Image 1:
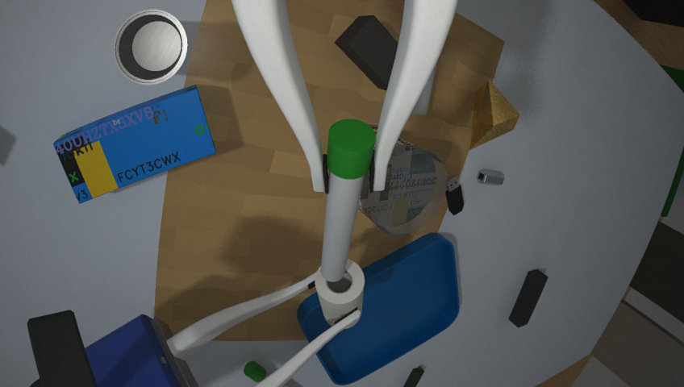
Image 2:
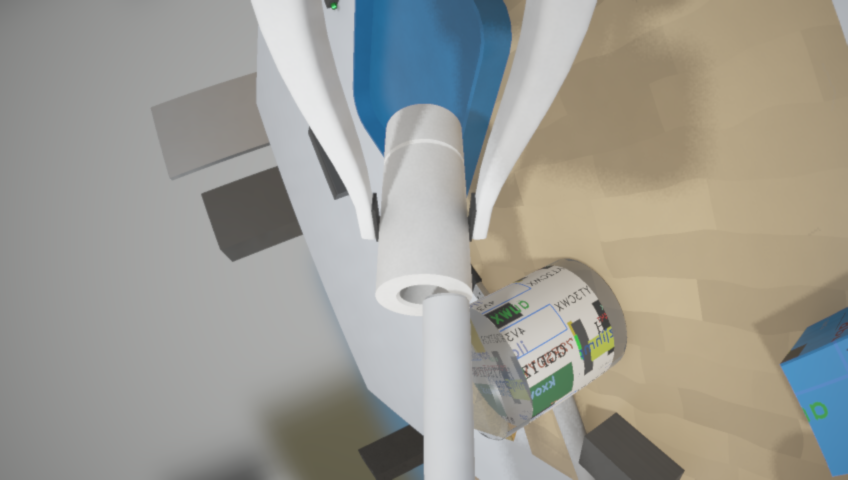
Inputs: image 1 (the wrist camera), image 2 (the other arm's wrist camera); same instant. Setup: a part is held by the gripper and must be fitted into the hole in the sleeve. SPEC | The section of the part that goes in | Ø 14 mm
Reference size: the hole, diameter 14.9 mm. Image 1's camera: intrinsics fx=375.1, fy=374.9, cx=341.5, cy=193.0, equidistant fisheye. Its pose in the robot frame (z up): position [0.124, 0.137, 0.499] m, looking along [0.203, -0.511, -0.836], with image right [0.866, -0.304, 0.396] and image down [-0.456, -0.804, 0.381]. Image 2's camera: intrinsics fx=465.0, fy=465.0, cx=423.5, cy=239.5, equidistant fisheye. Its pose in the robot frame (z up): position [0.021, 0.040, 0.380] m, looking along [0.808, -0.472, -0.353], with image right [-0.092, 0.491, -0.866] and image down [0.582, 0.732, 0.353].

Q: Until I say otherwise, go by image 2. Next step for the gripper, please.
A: Swing the part's tail end 8.1° toward the camera, pivoting on its leading end. Move the part 7 mm left. Then push it straight in.

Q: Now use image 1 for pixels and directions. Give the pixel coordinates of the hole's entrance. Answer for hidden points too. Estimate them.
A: [339, 280]

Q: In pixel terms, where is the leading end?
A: [332, 271]

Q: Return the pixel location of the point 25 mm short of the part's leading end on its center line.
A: [335, 251]

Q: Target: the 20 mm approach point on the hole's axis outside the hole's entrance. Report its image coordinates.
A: [338, 268]

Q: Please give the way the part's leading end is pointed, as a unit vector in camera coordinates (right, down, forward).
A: [-0.08, 0.61, 0.79]

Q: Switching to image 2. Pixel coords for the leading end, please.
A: [445, 299]

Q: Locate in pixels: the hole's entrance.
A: [424, 297]

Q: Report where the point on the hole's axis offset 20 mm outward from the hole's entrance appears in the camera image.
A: [423, 360]

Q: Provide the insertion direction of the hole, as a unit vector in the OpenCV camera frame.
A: [0.00, -0.84, 0.54]

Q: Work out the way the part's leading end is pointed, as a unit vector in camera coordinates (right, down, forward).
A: [-0.01, -0.91, 0.42]

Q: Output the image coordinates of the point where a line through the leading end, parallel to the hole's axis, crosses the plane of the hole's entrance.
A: [445, 296]

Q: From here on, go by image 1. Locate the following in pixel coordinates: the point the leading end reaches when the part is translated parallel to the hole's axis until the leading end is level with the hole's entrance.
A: [332, 272]
